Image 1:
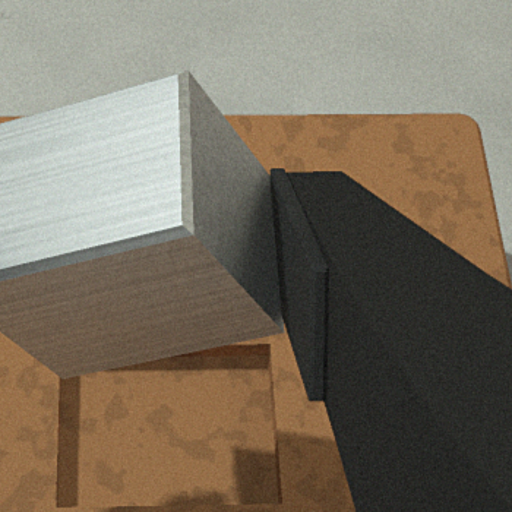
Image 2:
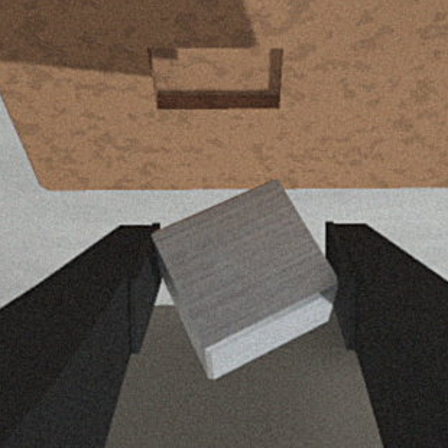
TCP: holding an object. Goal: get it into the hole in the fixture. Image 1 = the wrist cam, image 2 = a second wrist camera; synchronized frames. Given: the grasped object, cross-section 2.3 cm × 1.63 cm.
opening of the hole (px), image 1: [167, 422]
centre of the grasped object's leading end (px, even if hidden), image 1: [171, 280]
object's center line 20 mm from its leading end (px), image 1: [76, 185]
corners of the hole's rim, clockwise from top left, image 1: [60, 346], [270, 343], [282, 503], [55, 507]
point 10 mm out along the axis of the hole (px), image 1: [169, 391]
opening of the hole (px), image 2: [216, 80]
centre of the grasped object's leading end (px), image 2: [215, 224]
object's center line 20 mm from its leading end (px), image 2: [269, 325]
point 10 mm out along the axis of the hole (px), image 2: [215, 121]
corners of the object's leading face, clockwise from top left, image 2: [154, 231], [272, 179], [269, 219], [162, 267]
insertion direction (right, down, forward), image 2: [-0.02, -0.80, 0.60]
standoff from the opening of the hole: 30 mm
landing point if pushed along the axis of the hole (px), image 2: [218, 93]
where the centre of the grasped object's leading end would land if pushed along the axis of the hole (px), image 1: [164, 388]
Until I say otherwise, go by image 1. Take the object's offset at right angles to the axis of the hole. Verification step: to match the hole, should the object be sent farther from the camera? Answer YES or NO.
NO
